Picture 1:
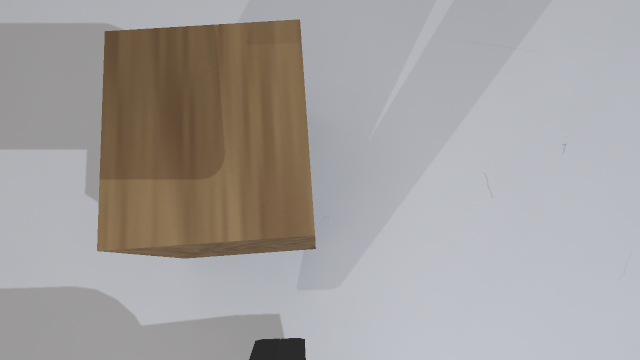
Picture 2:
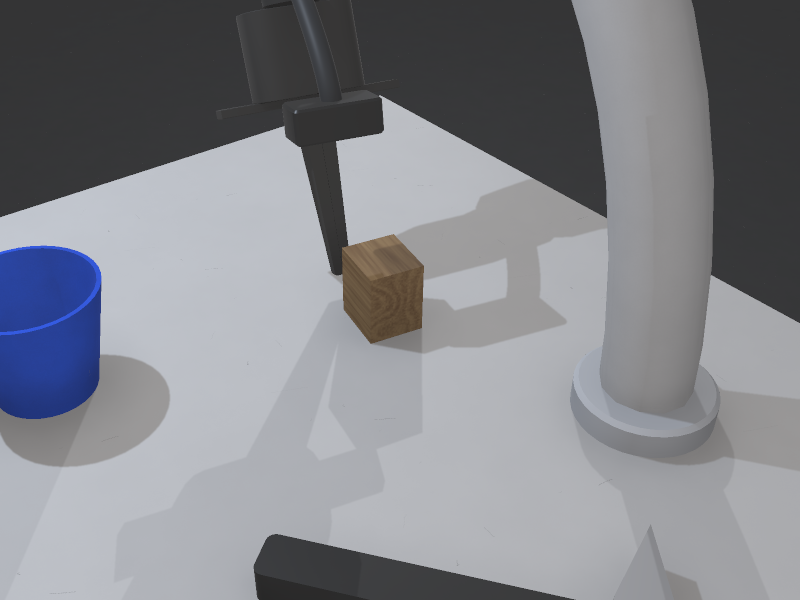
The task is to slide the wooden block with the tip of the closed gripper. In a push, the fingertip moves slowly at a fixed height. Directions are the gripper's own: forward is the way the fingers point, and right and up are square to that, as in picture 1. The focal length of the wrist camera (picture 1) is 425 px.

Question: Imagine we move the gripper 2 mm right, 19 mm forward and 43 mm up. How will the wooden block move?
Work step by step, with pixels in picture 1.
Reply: The push goes from [281, 348] to [285, 174].
In picture 1, it goes mostly up.
The center of mass is at [231, 161]. Projected to the push's height, it's at [241, 174].
The push's line passes right of the center of mass.
Pushing up, right of the center of mass, turns it counterclockwise.
Answer: It slides, and turns counterclockwise by about 20° (seen from above).

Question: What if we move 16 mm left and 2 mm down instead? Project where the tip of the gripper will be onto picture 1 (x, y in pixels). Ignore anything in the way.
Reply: [221, 357]
